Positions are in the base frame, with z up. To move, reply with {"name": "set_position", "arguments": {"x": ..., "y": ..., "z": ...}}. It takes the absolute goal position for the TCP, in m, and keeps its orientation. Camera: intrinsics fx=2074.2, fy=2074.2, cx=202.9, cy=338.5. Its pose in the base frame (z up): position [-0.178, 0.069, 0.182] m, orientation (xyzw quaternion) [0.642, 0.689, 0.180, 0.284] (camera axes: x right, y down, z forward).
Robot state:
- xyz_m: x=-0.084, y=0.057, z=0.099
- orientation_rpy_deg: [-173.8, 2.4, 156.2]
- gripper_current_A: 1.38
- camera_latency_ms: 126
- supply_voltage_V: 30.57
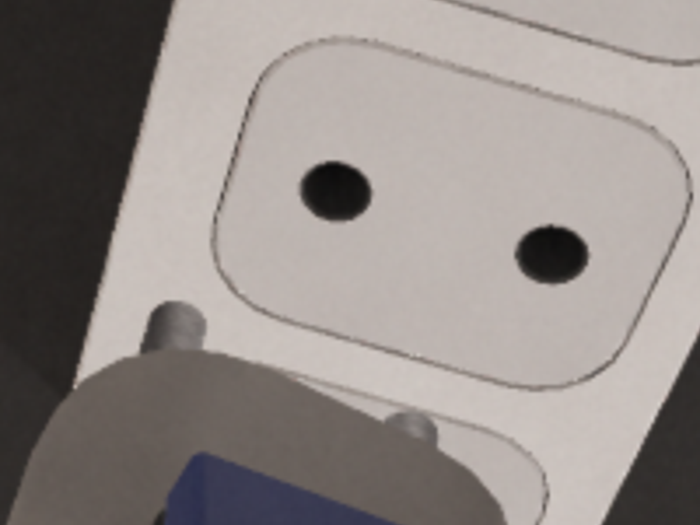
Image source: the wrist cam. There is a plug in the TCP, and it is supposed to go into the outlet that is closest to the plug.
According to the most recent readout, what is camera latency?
126 ms

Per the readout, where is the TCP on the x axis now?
-0.084 m

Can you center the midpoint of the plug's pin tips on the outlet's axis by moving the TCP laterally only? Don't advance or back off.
{"name": "set_position", "arguments": {"x": -0.080, "y": 0.066, "z": 0.099}}

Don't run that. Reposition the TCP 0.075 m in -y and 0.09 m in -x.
{"name": "set_position", "arguments": {"x": -0.174, "y": -0.018, "z": 0.099}}
